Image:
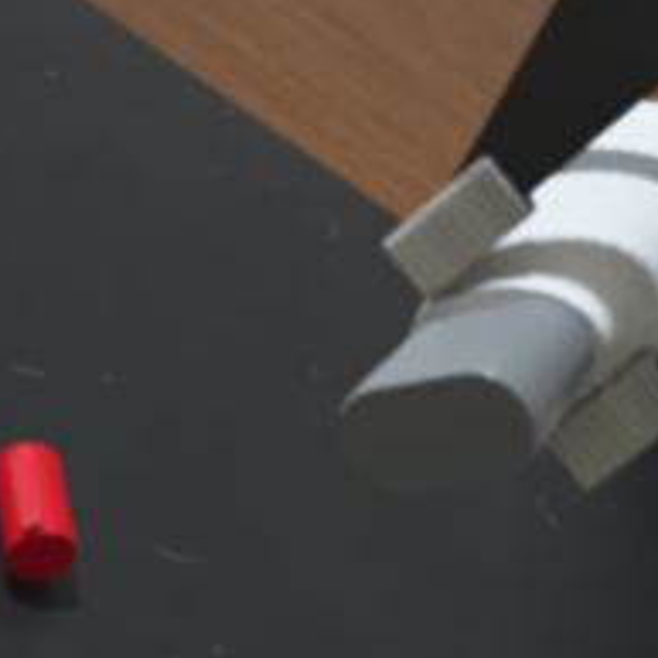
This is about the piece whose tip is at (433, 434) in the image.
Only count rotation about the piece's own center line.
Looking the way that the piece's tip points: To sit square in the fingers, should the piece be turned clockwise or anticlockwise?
Clockwise
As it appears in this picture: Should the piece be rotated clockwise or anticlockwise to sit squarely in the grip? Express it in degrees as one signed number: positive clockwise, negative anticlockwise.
-24
